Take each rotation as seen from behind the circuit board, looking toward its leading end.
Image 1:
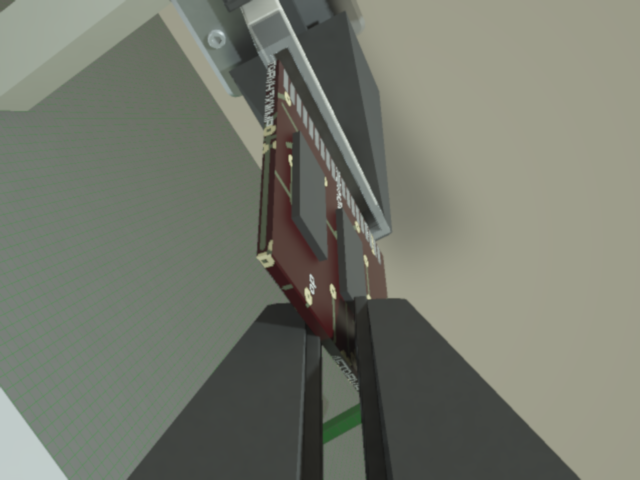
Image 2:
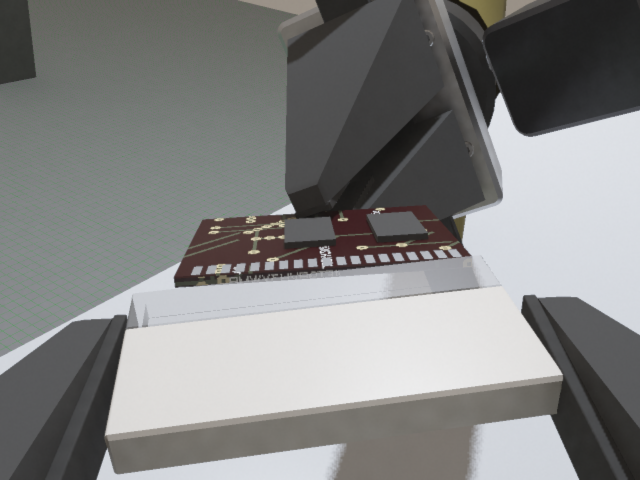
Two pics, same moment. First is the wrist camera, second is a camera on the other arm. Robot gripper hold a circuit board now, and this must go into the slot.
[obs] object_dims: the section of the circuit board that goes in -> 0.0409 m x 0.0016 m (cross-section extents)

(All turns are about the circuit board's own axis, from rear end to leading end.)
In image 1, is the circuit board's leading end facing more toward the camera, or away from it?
away
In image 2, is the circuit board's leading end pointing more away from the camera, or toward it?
toward
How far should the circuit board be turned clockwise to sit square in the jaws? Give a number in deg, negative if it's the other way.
20
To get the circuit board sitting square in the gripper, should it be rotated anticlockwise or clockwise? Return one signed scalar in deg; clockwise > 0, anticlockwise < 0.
20
